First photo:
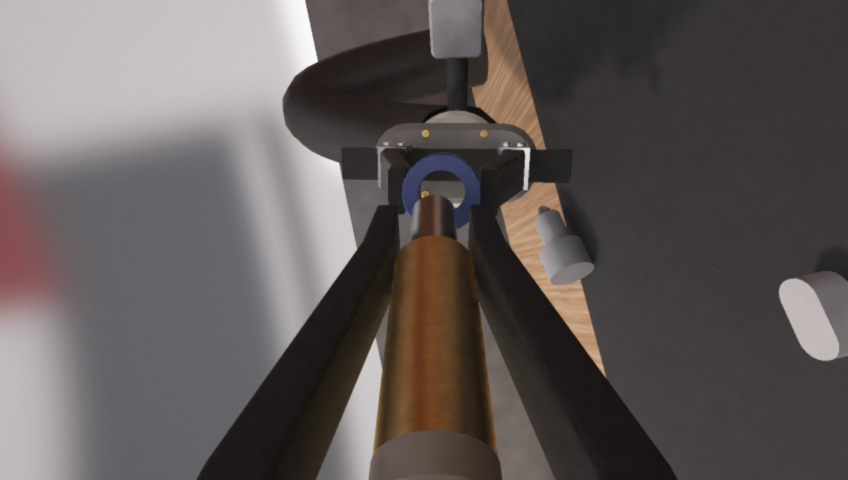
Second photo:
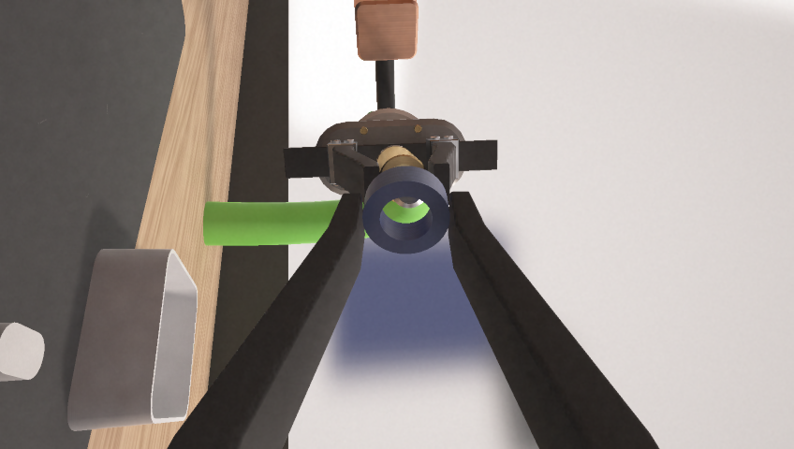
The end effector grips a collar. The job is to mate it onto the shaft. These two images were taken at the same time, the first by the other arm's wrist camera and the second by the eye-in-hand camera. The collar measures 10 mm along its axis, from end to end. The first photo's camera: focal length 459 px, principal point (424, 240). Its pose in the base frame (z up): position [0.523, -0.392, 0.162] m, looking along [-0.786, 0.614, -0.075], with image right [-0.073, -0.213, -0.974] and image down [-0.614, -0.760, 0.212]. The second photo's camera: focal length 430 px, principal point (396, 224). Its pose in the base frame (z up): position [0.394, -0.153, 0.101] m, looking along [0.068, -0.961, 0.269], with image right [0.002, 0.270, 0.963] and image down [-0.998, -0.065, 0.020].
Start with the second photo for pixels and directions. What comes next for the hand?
Tilt the collar's back end 4° right and 20° up in the image, pivoting on its leading end. Move the collar 2 mm right and 2 mm up in the image. Then push it straight on.
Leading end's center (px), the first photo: (441, 194)
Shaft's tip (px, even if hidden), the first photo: (433, 210)
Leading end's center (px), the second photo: (405, 202)
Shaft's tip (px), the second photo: (409, 190)
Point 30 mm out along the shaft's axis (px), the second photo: (419, 208)
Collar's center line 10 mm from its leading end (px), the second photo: (406, 219)
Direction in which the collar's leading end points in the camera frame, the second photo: [0.01, -0.56, 0.83]
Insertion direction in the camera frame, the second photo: [-0.06, -0.24, 0.97]
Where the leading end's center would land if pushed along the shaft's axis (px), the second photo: (402, 195)
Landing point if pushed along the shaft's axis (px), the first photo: (441, 214)
